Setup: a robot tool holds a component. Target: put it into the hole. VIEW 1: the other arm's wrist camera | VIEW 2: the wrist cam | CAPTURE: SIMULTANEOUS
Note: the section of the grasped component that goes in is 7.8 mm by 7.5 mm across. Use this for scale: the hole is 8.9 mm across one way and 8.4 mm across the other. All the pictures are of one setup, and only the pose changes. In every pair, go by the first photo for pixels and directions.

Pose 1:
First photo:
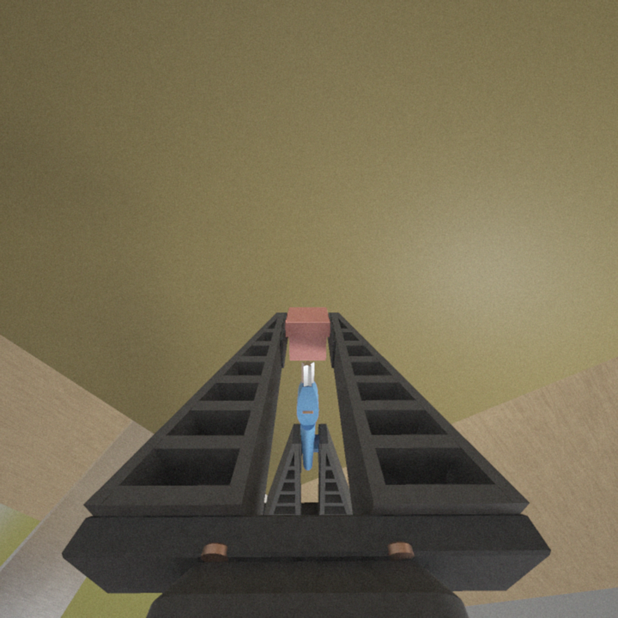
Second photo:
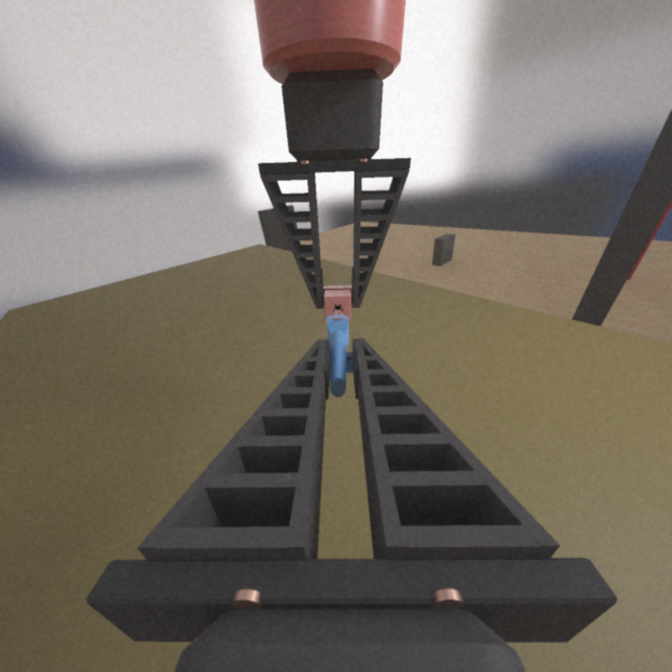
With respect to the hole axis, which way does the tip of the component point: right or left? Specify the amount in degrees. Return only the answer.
0.0°

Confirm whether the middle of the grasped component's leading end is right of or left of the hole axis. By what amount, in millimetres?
0.0 mm

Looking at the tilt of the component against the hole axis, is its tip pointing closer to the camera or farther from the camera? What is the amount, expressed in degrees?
0.0°

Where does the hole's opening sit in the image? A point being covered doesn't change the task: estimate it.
(307, 351)

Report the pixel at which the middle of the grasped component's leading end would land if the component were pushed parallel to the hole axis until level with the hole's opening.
(307, 351)

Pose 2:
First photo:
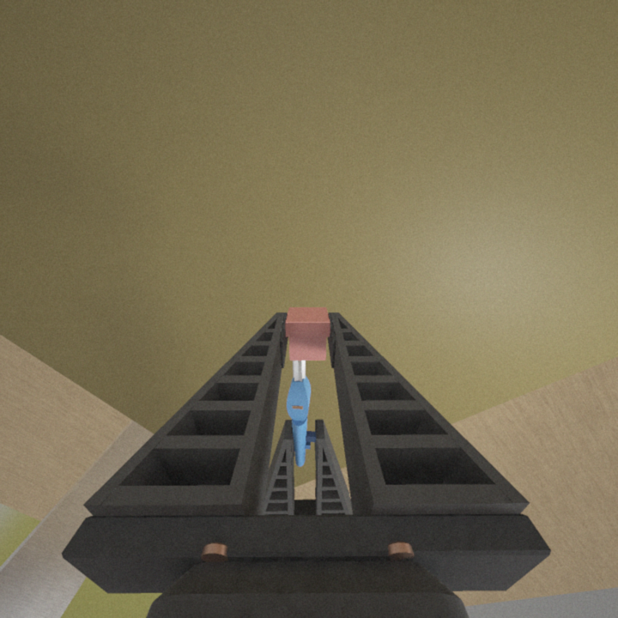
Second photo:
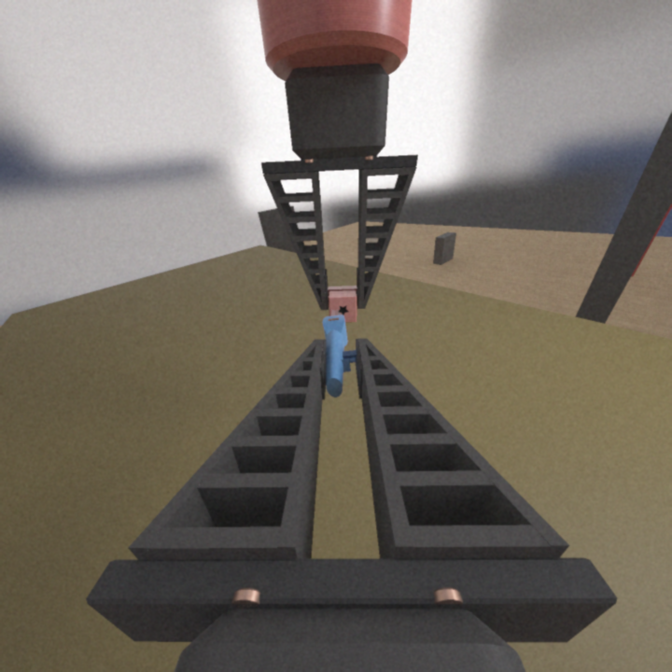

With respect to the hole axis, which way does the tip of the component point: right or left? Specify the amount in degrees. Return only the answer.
Left, 0.1°

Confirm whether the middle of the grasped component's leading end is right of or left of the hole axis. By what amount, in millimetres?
Left, 5.7 mm

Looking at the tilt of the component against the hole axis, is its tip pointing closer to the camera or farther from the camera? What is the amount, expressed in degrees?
0.0°

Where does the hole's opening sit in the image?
(307, 351)

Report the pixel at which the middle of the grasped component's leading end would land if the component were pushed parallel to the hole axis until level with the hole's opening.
(298, 351)

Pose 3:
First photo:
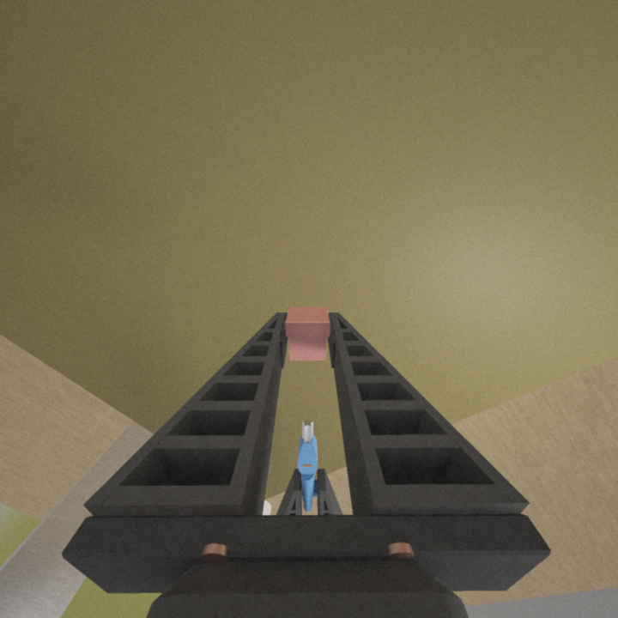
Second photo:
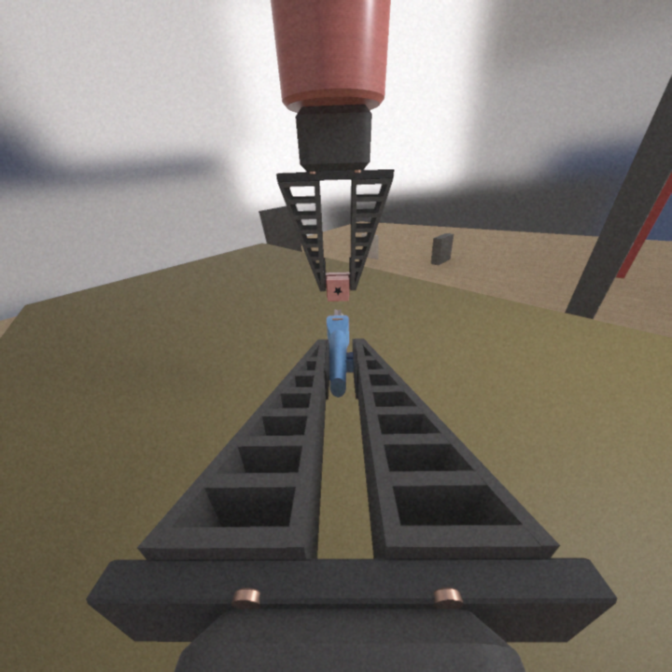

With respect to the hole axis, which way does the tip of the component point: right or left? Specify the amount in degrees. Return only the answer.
0.0°

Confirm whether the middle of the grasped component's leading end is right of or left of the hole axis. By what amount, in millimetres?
0.0 mm

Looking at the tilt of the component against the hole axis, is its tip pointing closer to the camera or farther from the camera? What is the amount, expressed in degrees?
0.0°

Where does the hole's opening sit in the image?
(307, 351)

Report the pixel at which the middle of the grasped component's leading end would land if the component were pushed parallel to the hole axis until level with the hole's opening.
(307, 351)

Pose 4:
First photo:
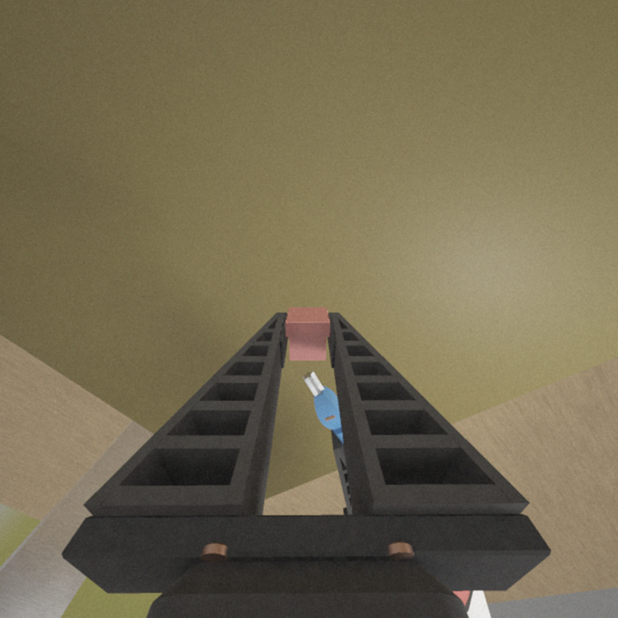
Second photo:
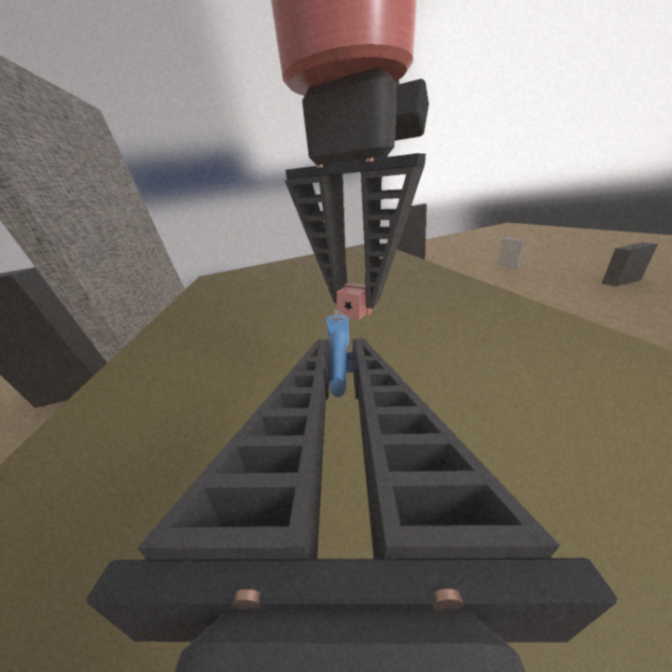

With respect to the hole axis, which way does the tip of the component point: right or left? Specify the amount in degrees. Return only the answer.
Left, 27.9°

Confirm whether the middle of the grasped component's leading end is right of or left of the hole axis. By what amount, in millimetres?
0.0 mm

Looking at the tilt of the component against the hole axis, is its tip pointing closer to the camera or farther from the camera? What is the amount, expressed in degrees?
Closer, 0.6°

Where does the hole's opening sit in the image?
(307, 351)

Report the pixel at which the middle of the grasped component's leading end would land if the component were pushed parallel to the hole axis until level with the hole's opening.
(307, 351)
